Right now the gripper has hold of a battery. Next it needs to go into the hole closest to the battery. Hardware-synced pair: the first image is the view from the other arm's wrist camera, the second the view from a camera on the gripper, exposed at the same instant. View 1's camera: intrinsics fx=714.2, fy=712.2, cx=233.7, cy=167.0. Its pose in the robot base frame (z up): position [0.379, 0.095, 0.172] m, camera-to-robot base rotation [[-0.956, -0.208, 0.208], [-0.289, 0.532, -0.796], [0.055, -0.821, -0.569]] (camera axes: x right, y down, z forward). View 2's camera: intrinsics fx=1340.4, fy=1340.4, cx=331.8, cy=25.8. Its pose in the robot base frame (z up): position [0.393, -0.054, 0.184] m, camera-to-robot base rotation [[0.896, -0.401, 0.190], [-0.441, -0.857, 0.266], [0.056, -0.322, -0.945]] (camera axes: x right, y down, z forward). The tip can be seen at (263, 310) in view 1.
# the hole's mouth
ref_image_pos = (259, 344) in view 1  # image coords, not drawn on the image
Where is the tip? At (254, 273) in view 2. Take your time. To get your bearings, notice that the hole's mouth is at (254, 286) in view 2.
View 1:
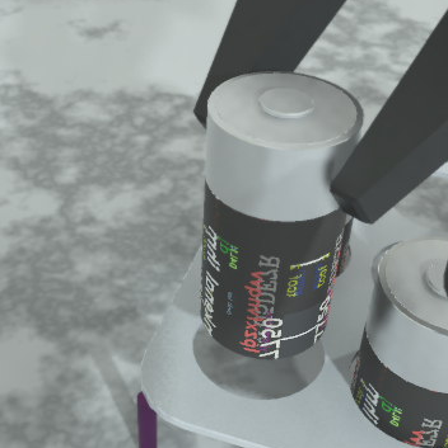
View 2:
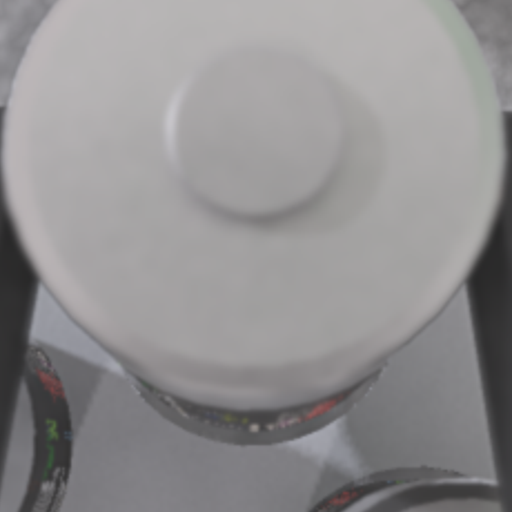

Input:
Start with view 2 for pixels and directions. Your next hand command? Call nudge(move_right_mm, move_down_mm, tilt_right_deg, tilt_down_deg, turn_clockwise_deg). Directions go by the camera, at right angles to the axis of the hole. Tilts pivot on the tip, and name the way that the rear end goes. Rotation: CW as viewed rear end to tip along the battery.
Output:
nudge(0.0, -0.3, 0, 0, 0)
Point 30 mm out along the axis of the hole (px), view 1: (268, 260)
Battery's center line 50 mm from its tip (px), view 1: (281, 149)
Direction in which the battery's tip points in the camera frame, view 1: [-0.05, 0.82, 0.57]
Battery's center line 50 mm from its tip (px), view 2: (255, 171)
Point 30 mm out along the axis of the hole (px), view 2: (255, 243)
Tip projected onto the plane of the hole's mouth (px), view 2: (254, 289)
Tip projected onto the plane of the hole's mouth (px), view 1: (259, 343)
